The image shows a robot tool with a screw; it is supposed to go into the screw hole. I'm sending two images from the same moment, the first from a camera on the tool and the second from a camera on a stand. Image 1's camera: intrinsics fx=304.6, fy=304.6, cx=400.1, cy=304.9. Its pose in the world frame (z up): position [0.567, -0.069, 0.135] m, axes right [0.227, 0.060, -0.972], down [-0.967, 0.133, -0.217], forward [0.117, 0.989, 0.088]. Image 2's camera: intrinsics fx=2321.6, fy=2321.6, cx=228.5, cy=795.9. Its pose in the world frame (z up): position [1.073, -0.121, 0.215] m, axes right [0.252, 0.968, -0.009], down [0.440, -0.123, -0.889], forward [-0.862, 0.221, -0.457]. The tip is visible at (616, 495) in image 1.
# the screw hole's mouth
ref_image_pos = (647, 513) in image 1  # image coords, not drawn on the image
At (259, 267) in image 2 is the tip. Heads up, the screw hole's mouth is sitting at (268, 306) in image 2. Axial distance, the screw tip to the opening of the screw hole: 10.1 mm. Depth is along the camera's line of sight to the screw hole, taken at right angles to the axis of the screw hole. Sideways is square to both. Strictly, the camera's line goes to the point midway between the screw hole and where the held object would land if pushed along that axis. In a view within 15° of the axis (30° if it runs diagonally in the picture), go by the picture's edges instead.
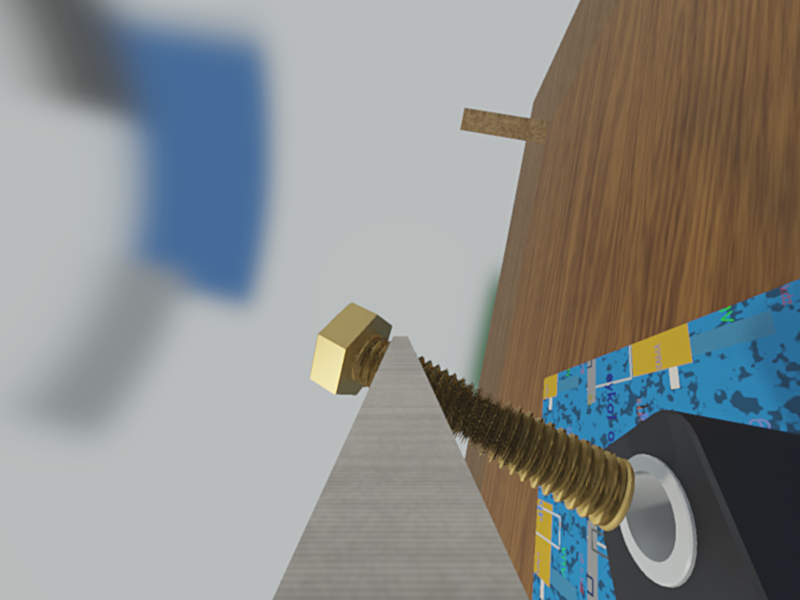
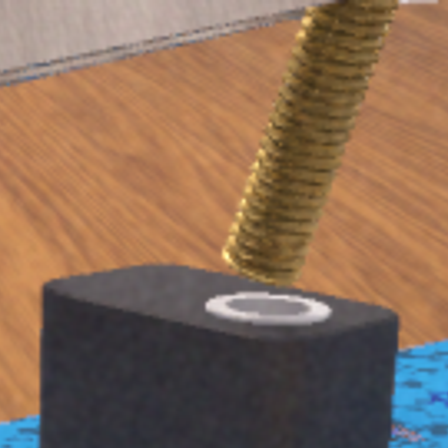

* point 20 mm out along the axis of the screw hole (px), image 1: (570, 495)
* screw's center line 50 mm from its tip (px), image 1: (450, 403)
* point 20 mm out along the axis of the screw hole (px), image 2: (273, 222)
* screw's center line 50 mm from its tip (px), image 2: (329, 70)
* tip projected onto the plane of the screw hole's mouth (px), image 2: (257, 309)
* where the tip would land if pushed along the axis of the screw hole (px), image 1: (657, 504)
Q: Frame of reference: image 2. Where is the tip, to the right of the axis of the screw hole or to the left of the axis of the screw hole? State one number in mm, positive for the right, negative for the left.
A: -2.6
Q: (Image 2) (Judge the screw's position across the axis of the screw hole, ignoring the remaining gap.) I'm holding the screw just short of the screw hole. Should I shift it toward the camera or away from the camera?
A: I should shift it away from the camera.
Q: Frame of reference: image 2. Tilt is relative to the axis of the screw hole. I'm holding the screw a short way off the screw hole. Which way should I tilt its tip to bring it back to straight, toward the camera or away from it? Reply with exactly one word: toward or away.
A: toward
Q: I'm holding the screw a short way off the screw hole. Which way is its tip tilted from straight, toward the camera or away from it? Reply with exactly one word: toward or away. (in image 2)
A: away
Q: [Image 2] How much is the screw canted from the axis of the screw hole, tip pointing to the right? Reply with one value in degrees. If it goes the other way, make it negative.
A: -16
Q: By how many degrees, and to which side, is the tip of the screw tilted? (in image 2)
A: 16° to the left
